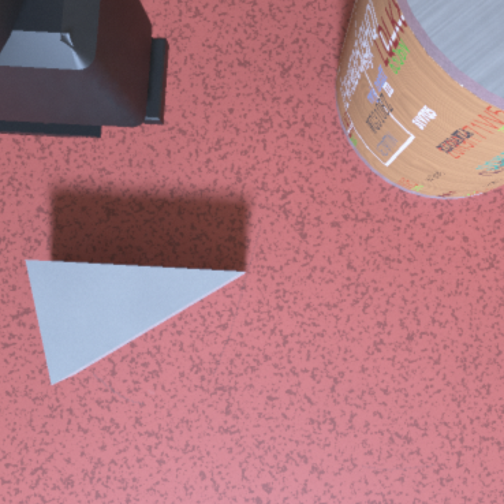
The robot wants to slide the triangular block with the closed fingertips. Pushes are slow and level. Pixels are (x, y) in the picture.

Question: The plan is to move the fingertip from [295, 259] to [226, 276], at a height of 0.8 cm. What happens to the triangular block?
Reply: It slides along with almost no turn.
